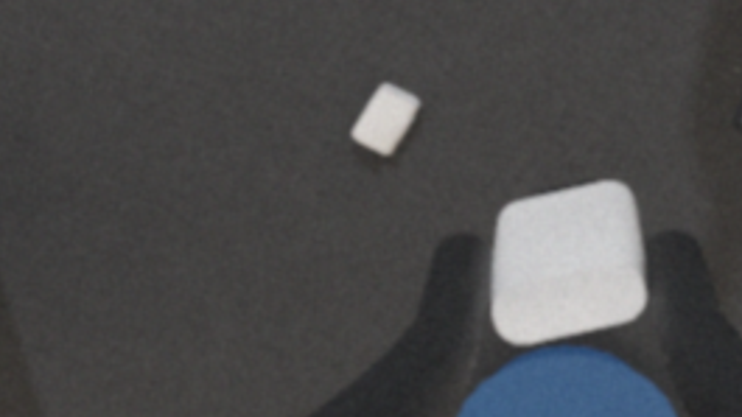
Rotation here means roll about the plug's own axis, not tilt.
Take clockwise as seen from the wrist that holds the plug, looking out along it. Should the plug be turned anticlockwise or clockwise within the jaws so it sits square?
Clockwise

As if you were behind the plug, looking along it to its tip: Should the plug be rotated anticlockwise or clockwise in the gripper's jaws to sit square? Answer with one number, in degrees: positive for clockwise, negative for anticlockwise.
13
